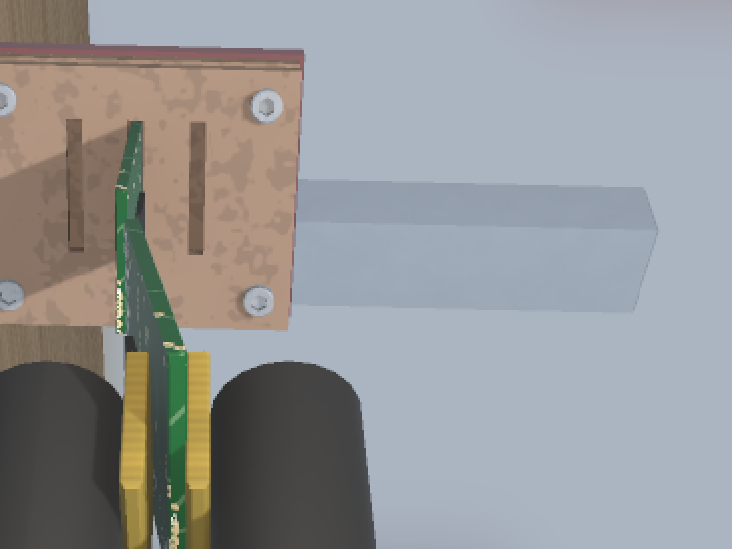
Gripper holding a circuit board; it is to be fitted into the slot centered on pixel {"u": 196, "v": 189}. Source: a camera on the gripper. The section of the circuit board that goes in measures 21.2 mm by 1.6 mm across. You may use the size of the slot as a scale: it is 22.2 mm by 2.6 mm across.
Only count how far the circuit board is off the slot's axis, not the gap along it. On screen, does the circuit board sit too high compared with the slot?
Yes
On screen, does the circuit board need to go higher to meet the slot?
No
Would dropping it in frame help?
Yes
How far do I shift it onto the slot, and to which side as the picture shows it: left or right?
5.9 mm to the right
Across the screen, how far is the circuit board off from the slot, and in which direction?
5.9 mm to the left
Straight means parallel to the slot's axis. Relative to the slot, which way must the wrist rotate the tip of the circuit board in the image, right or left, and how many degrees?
Right, 7.9 degrees
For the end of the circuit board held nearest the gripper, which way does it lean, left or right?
right
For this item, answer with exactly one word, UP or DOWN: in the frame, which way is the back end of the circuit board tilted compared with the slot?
UP
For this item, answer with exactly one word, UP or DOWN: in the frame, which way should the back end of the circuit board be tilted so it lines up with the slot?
DOWN
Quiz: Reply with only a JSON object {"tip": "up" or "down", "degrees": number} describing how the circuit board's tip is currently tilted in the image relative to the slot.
{"tip": "down", "degrees": 3.1}
